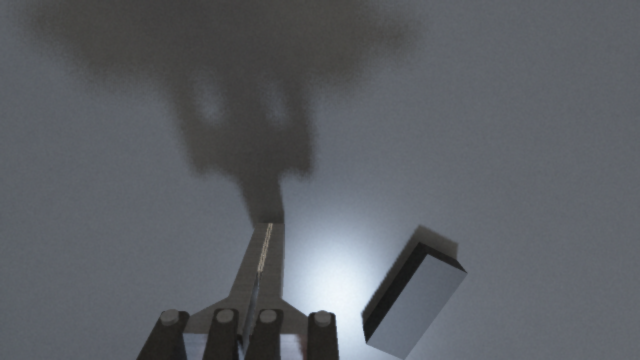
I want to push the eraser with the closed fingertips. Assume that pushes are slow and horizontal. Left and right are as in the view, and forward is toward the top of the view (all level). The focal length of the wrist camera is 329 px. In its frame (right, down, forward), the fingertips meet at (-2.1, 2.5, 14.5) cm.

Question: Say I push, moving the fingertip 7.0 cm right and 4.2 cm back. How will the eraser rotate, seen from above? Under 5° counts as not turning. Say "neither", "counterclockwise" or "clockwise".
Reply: counterclockwise

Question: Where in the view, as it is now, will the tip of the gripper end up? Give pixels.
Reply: (421, 315)
